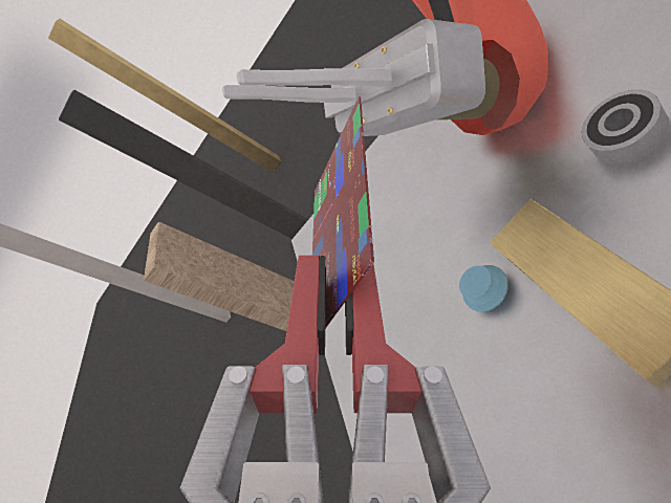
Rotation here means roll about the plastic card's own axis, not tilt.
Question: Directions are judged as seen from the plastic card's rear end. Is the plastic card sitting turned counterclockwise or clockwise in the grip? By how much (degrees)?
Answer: 21° clockwise
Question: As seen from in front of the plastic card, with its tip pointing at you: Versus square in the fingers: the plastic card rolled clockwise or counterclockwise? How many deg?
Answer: 21° counterclockwise
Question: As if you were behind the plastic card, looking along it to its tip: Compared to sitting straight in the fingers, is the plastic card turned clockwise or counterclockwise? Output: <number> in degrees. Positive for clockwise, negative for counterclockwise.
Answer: 21
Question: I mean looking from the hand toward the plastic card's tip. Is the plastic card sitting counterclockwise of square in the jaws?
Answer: No
